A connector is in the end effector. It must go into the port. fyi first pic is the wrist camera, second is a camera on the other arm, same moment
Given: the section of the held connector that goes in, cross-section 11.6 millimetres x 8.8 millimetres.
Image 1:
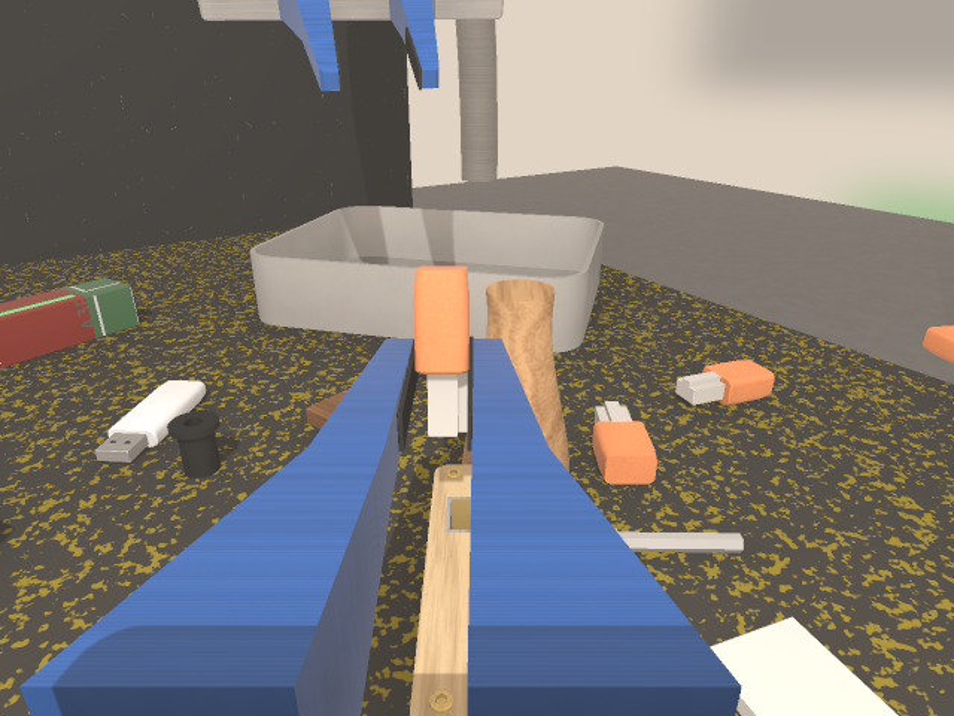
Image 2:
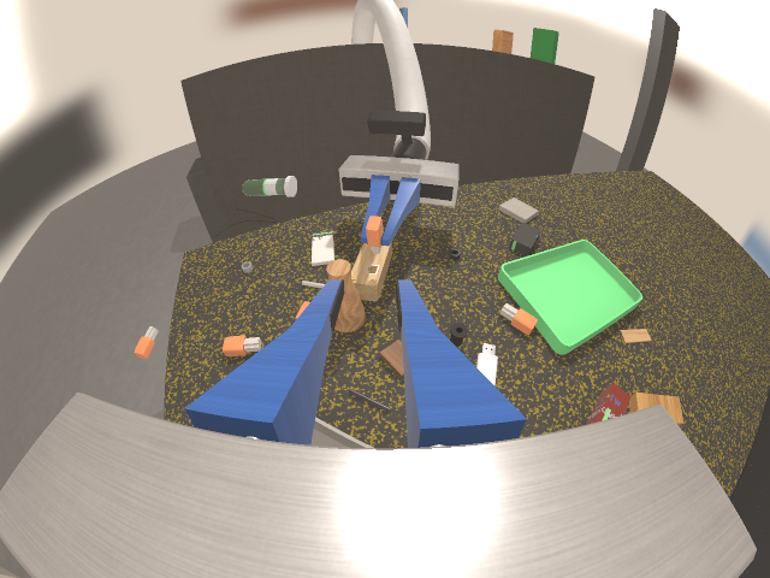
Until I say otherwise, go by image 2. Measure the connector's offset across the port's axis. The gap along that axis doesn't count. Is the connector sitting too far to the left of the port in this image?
No
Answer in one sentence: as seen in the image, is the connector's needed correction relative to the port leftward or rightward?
Its needed correction is leftward.
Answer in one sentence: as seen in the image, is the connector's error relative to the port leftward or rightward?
Its error is rightward.
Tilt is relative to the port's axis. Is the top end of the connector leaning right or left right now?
Left
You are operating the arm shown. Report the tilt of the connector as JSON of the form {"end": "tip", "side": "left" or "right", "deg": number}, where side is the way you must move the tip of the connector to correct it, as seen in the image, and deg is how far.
{"end": "tip", "side": "left", "deg": 3}
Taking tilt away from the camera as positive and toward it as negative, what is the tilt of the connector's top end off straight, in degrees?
-13°
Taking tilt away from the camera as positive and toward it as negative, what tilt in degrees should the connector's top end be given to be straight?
+13°
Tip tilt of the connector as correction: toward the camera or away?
As correction, the tip should be tilted 13° toward the camera.
